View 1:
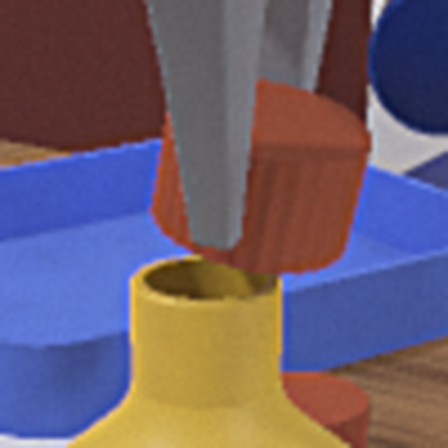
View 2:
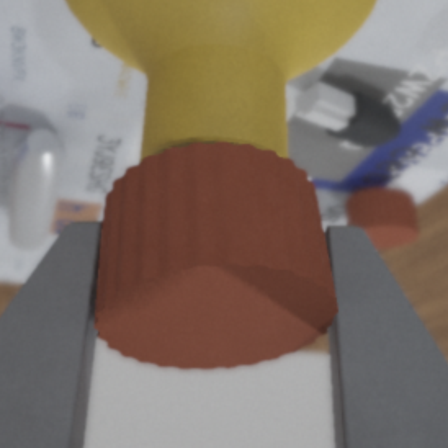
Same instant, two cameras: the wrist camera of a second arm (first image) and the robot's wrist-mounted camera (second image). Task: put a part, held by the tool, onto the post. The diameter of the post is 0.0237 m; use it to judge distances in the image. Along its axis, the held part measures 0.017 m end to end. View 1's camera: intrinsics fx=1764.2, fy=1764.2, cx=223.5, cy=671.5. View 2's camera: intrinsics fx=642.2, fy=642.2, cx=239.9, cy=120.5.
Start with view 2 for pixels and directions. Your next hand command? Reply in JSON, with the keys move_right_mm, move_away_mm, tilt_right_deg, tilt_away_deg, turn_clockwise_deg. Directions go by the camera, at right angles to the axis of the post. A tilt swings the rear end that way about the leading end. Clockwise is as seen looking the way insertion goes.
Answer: {"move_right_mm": 0.1, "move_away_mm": 6.8, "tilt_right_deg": -4, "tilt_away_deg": 12, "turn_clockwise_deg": 0}
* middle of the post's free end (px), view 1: (205, 278)
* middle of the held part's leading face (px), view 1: (249, 227)
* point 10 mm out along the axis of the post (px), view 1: (205, 214)
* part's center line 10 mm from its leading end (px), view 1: (262, 164)
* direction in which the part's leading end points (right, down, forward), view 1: [-0.18, 0.76, 0.62]
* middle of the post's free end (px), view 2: (213, 174)
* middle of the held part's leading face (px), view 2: (211, 209)
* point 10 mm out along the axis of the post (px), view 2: (211, 234)
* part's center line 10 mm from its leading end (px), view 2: (215, 273)
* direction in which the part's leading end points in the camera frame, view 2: [-0.07, -0.75, 0.66]
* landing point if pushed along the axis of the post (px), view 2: (213, 155)
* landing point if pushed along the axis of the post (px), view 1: (248, 282)
